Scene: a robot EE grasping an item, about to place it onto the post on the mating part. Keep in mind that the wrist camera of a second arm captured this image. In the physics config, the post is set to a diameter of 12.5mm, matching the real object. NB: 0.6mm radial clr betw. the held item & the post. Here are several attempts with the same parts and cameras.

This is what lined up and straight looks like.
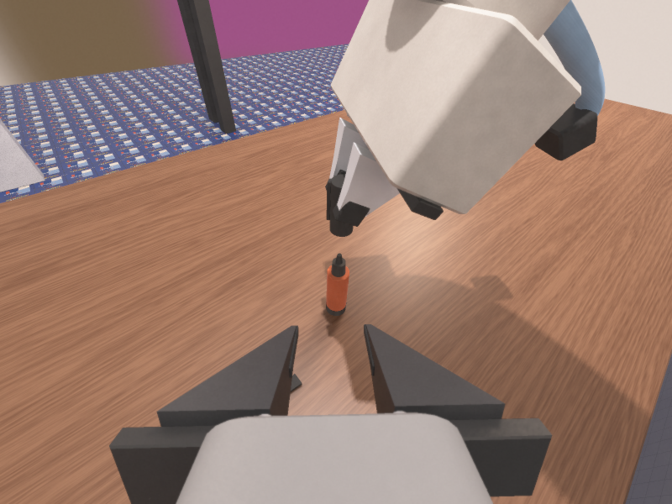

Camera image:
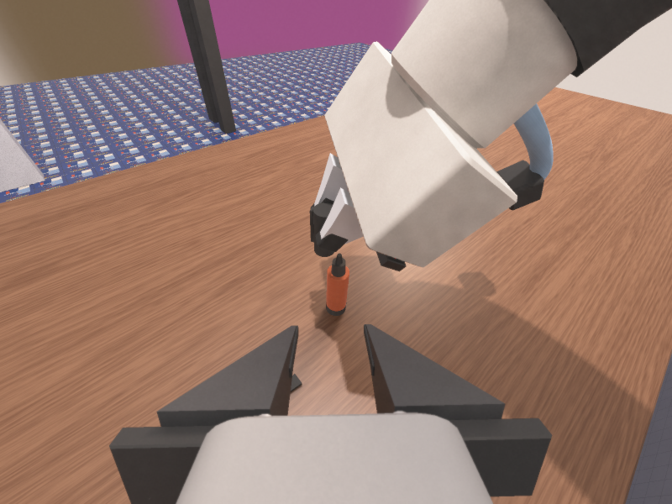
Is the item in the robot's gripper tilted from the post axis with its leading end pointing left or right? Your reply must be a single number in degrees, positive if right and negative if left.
0
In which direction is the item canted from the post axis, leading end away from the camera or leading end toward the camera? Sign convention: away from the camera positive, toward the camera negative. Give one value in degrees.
0
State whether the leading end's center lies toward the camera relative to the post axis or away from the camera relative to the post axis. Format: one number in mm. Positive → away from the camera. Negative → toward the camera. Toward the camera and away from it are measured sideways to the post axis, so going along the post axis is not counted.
4.8
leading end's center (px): (324, 249)

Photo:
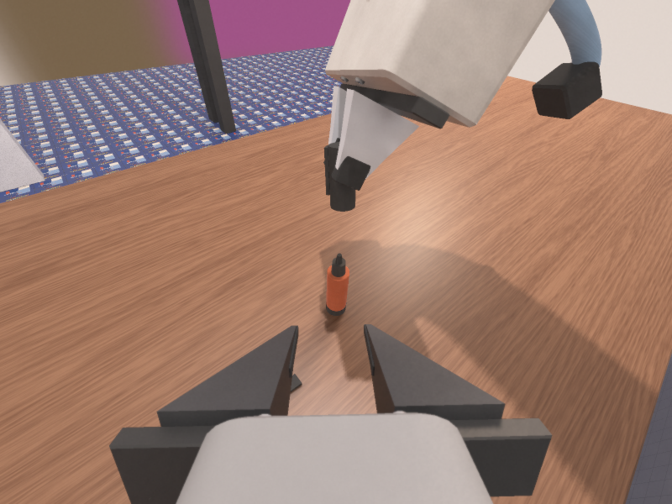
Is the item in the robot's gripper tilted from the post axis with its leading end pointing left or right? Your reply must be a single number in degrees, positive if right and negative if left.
4
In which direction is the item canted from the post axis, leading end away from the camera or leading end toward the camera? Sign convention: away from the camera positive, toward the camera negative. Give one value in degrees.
-12
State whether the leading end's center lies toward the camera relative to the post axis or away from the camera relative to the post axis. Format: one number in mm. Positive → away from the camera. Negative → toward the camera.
0.0
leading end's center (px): (342, 206)

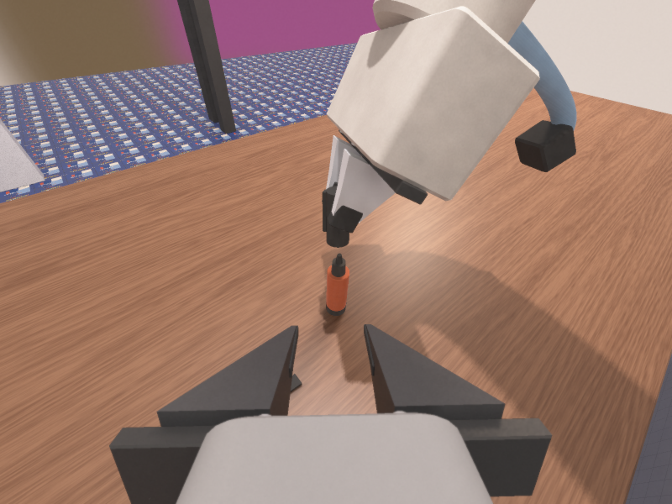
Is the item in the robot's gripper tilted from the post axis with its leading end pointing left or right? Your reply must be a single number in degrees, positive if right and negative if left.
2
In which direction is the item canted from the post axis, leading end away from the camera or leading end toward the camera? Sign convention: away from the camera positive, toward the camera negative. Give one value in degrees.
-11
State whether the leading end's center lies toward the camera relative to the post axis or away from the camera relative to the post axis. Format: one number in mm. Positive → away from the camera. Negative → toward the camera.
-3.5
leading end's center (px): (337, 241)

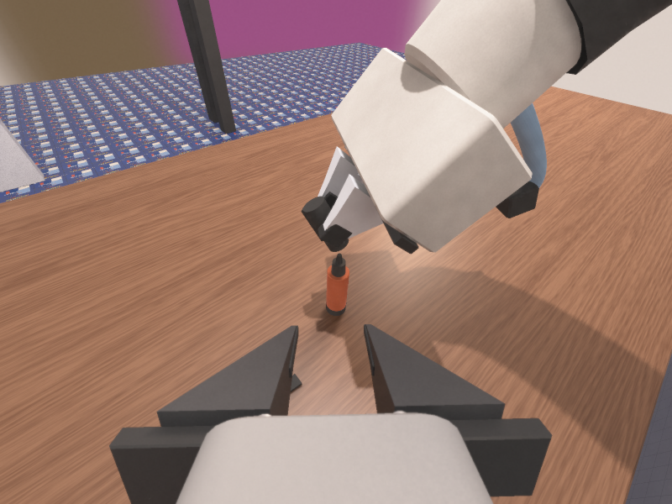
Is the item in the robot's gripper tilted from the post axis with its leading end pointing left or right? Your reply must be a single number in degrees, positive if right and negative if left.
29
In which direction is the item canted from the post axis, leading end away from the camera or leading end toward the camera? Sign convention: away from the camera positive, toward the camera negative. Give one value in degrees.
-4
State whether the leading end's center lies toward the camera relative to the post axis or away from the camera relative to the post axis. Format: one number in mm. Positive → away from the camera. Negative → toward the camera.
1.2
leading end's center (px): (339, 244)

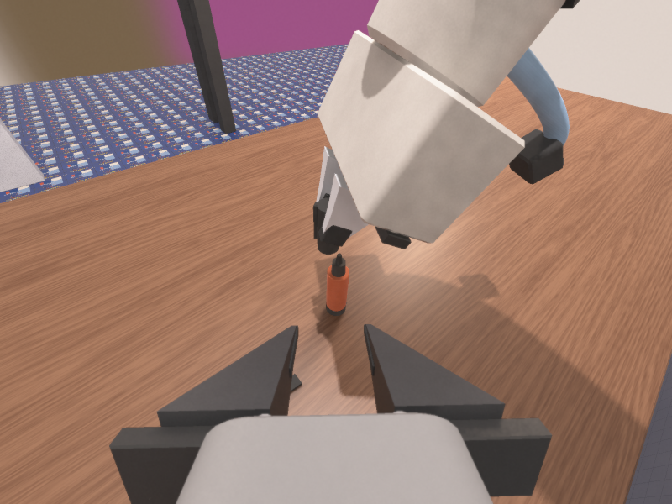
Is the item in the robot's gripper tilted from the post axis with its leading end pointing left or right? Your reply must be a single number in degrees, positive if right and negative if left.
0
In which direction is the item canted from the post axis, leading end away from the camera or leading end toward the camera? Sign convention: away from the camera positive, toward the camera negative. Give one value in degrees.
0
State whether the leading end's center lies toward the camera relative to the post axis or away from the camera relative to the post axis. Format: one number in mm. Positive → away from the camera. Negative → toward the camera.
0.6
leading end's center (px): (328, 247)

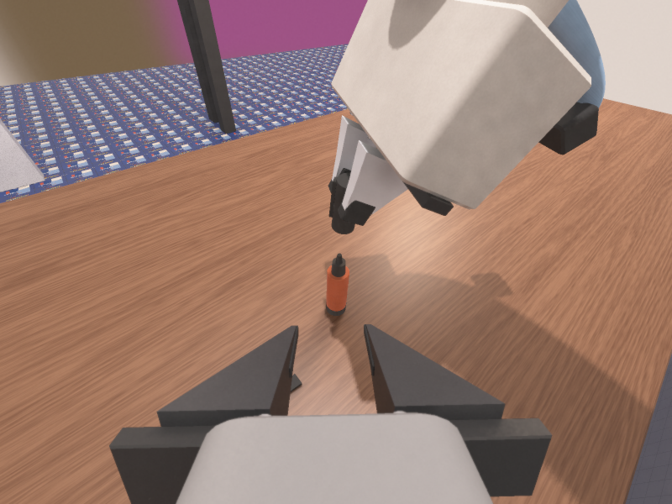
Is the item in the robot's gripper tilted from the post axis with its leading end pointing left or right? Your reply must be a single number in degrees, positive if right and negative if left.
-4
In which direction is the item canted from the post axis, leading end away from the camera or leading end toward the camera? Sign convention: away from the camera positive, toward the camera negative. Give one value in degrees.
5
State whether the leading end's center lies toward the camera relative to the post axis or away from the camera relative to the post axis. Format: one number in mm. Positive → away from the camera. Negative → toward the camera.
2.0
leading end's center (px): (342, 226)
